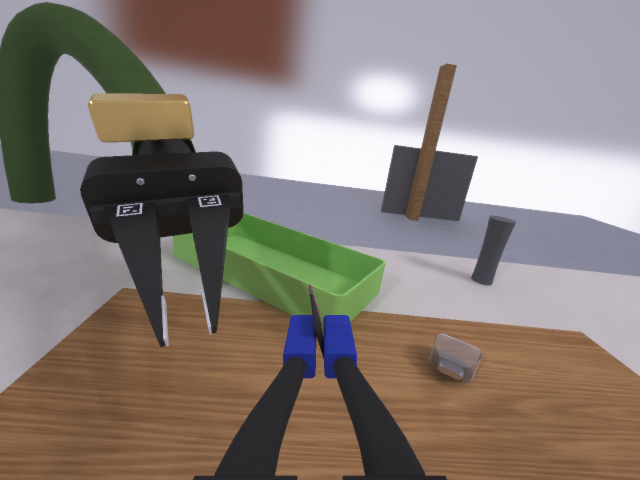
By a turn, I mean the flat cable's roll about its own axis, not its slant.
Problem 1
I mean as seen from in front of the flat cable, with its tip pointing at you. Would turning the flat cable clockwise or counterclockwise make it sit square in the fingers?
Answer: counterclockwise
